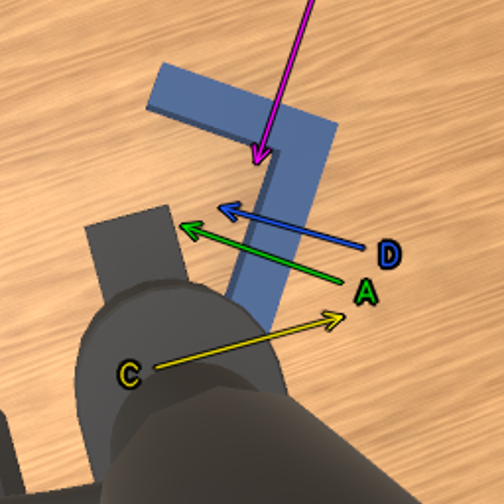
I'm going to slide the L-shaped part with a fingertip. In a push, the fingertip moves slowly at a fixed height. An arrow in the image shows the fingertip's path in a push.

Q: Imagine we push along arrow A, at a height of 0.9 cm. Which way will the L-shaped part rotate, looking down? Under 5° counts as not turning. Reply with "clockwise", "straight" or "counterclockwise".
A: clockwise
